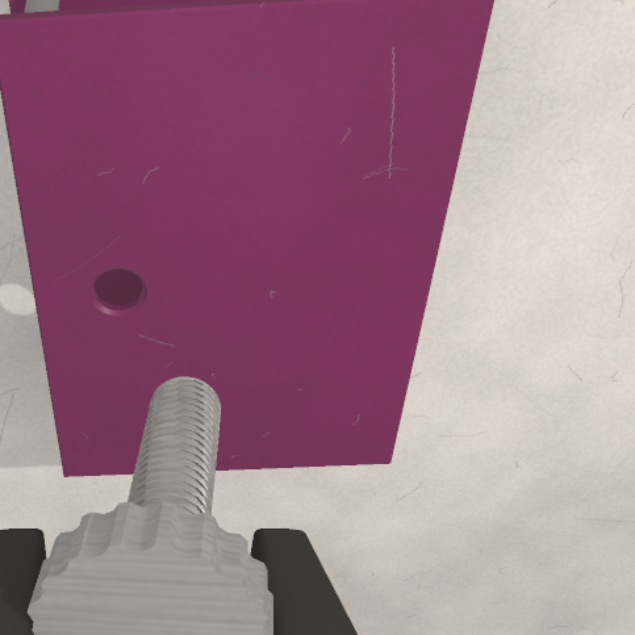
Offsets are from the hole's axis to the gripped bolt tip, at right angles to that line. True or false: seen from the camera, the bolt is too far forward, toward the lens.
True
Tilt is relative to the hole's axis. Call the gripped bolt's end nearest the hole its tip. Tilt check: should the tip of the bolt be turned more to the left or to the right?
left
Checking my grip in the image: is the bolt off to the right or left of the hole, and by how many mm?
Right, 8.7 mm
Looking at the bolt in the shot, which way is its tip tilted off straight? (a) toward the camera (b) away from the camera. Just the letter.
b
